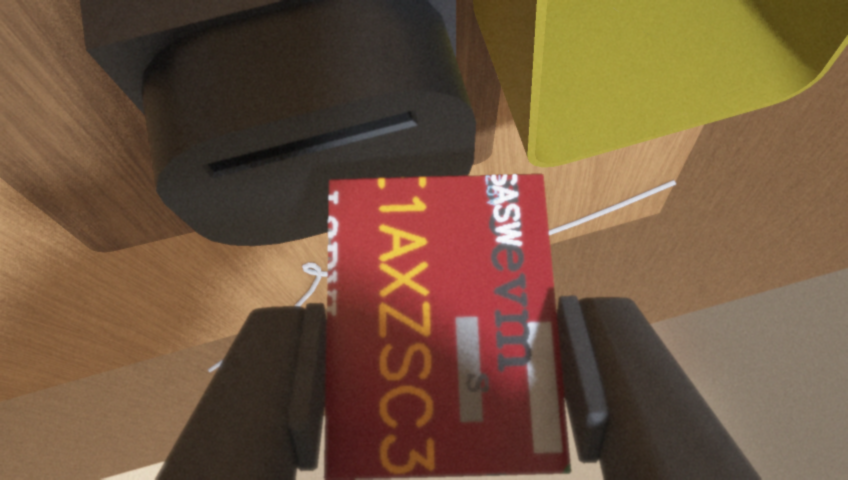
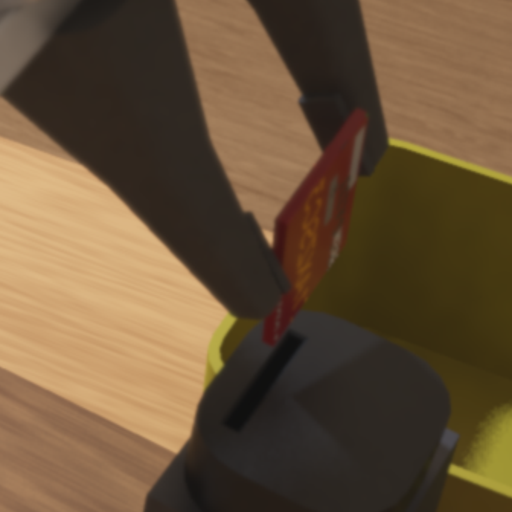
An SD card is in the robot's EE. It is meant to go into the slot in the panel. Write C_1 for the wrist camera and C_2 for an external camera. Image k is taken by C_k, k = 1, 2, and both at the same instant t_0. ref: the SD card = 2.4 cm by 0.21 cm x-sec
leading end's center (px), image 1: [436, 179]
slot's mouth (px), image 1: [312, 144]
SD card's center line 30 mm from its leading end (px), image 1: [446, 455]
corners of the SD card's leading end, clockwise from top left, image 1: [329, 178], [543, 172], [540, 180], [332, 186]
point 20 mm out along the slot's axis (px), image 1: [349, 303]
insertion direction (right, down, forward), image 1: [-0.25, -0.92, 0.31]
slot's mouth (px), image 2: [265, 379]
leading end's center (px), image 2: [304, 292]
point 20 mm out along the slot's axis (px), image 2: [289, 290]
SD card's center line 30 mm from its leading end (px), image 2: [321, 172]
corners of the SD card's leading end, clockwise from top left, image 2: [334, 238], [345, 244], [273, 348], [261, 342]
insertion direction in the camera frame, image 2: [-0.12, 0.61, 0.79]
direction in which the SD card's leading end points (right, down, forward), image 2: [0.01, 0.45, 0.89]
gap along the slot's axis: 8.8 mm
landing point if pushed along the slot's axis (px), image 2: [294, 330]
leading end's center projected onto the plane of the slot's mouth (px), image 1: [416, 113]

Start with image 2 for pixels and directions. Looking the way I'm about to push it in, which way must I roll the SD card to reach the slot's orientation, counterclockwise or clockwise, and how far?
Counterclockwise, 2°.

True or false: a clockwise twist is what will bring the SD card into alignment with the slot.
False

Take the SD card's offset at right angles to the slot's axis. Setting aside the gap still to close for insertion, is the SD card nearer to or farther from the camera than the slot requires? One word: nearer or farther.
farther

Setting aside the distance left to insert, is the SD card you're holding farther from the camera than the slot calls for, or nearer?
Farther

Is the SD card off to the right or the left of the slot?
It's off to the right.

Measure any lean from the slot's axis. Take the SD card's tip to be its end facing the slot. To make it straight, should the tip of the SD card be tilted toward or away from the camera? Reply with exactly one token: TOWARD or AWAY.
TOWARD

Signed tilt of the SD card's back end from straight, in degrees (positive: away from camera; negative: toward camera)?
-12°

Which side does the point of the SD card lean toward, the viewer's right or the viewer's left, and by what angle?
The viewer's right, 4°

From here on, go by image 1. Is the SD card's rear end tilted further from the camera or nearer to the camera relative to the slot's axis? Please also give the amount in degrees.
nearer, 1°
